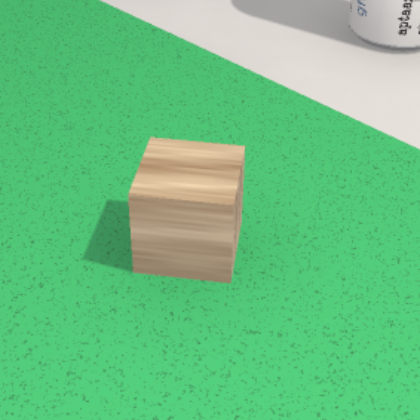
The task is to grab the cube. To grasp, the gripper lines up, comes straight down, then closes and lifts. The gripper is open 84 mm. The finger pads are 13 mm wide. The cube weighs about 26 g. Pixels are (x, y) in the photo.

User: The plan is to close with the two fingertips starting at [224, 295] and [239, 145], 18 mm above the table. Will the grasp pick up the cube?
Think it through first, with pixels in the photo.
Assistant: Way in: clear.
The fingers overlap it by 17 mm from their tips.
Width at the pads: 34 mm
Once gripped, the pads press on it head-on.
Weight: about 26 g
Center of mass: [189, 208], 15 mm horizontally from the middle of where it's gripped
The pads can hold that.
Answer: Yes.
